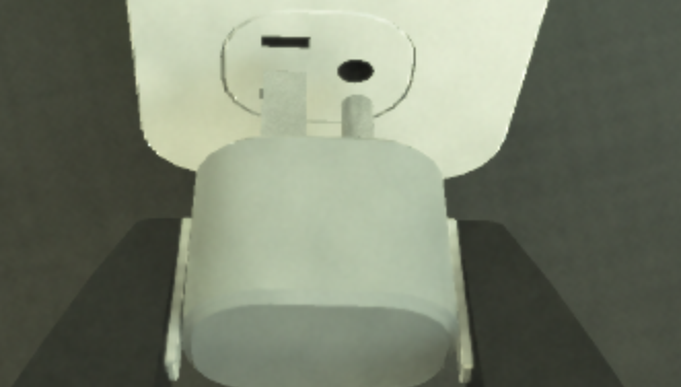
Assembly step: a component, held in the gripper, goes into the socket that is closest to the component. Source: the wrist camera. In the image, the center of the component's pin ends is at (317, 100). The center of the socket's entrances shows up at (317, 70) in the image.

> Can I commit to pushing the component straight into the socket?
Yes. It's lined up and straight, so push it straight in.
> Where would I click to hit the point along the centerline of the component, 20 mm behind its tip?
(318, 219)
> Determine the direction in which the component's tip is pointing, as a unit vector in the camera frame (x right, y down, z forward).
[0.00, -0.70, 0.72]
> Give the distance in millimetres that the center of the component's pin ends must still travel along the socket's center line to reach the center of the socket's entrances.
6 mm
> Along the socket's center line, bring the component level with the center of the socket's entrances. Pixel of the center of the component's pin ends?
(317, 69)
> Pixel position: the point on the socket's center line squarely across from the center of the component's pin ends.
(317, 101)
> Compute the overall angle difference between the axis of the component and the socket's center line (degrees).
0.2
